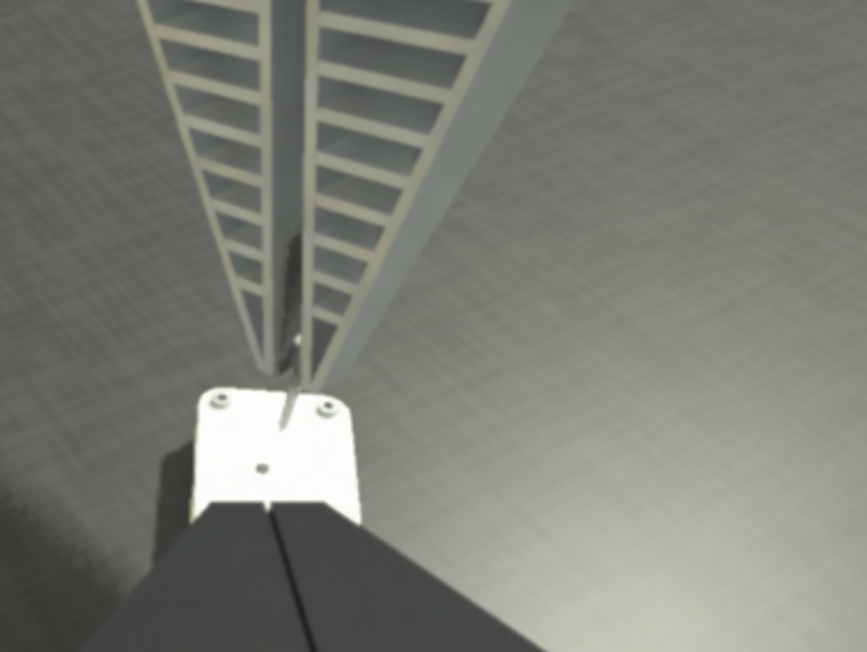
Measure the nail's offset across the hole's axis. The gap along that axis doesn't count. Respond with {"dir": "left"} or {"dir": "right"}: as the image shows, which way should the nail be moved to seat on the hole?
{"dir": "left"}
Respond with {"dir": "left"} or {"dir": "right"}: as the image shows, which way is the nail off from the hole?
{"dir": "right"}
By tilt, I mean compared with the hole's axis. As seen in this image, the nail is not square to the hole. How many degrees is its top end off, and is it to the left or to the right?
4 degrees, to the right
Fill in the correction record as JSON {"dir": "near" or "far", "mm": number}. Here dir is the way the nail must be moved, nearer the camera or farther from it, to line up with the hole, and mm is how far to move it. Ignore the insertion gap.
{"dir": "far", "mm": 3.9}
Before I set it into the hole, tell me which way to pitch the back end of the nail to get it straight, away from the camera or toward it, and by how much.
Away from the camera by 9°
